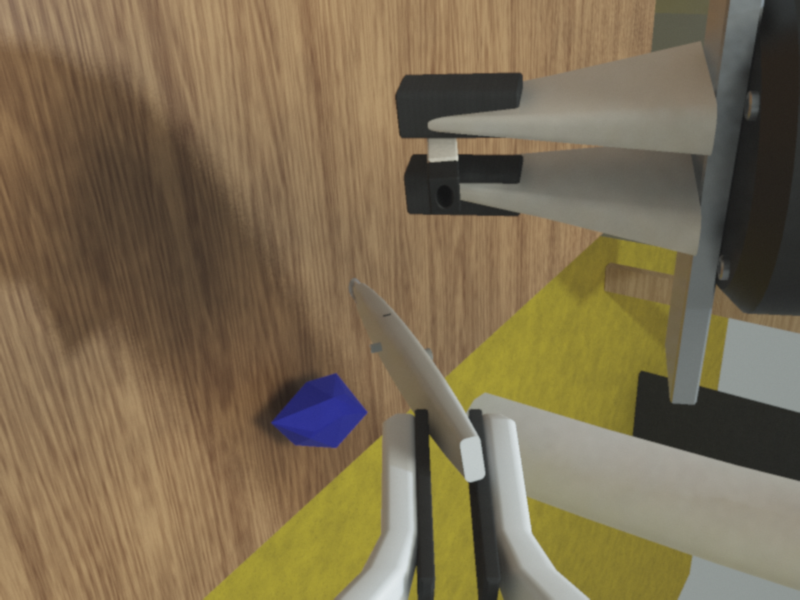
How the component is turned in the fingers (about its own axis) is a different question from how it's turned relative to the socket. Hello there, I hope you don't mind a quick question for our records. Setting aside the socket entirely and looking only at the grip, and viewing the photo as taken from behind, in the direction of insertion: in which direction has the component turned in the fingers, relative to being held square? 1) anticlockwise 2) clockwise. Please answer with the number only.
1
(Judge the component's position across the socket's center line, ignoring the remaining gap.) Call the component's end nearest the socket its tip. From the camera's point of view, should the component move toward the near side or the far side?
Toward the near side.
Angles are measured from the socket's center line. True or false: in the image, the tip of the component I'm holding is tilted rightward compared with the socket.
False
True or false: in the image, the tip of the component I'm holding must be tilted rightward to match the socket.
True
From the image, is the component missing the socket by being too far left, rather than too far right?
Yes
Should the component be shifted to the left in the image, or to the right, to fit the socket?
It should be shifted to the right.
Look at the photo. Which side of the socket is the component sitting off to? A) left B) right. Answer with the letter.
A
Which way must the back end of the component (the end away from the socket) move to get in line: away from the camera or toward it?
Away from the camera
